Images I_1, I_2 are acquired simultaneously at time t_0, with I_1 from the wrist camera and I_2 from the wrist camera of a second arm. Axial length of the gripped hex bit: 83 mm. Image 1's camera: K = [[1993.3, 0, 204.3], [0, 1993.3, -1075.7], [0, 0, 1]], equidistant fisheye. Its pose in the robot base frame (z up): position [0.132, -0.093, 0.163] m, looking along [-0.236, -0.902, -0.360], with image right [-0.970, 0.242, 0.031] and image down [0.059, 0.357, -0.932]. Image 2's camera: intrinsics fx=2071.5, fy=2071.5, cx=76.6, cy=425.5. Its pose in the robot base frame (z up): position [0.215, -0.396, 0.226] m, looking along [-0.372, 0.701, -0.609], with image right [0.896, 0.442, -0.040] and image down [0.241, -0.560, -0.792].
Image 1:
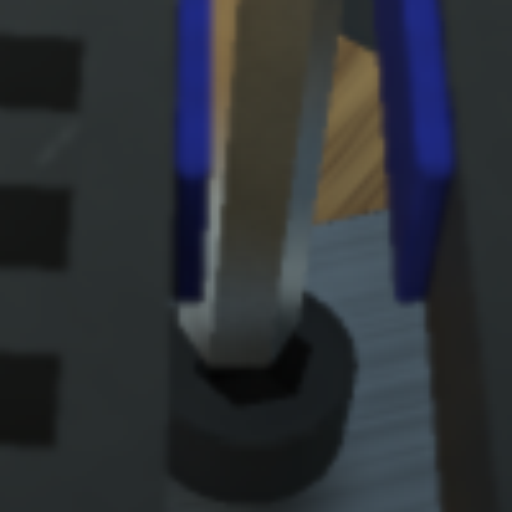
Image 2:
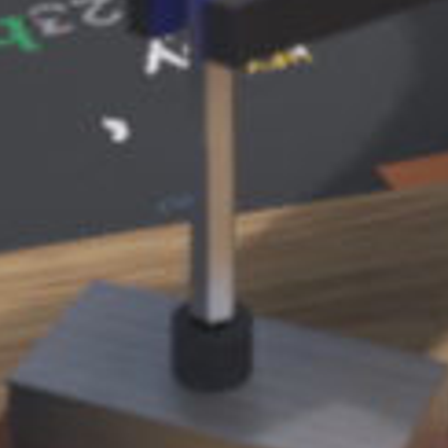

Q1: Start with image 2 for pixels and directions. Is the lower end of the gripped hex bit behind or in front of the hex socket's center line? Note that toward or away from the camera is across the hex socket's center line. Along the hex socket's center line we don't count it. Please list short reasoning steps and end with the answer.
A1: Image 2: tip at (212, 310), hex socket at (211, 317)
Image 1: tip at (238, 327), hex socket at (253, 359)
Let g be the gap along the axis, d the offset away from image 2's camera, and s the offset to the right in image 2
s ≈ 0.1 mm
In image 2 it looks 1.0 mm out along the axis: 0.82 g + 0.57 d = 1.0
In image 1 it looks 2.1 mm out along the axis: 0.47 g - 0.64 d - 0.61 s = 2.1
Solving: g = 2.4 mm, d = -1.6 mm
Answer: In front

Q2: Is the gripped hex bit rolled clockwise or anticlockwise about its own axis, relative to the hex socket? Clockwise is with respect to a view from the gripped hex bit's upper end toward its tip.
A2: Clockwise
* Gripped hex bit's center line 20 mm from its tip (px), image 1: (254, 162)
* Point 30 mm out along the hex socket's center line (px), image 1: (280, 104)
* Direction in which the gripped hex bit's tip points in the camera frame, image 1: [-0.03, 0.93, 0.36]
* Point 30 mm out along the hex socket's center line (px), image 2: (211, 148)
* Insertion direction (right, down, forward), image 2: [0.04, 0.79, 0.61]
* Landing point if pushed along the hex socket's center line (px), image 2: (212, 323)
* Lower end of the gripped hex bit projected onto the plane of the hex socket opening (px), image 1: (236, 343)
